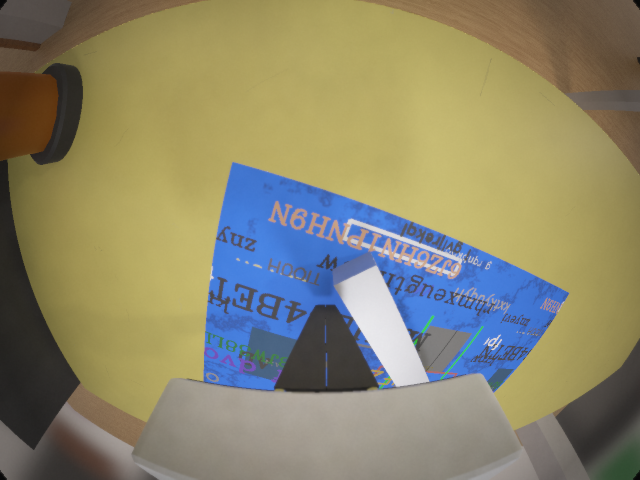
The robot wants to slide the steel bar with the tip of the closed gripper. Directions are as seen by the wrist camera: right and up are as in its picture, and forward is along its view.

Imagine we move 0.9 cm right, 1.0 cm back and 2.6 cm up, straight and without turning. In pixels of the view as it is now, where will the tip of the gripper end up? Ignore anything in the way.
(342, 268)

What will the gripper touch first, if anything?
The steel bar

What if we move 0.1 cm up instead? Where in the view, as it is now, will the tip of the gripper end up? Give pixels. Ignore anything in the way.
(325, 305)

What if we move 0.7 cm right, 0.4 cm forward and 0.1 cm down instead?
(335, 306)

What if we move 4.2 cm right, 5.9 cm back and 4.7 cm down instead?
(412, 420)
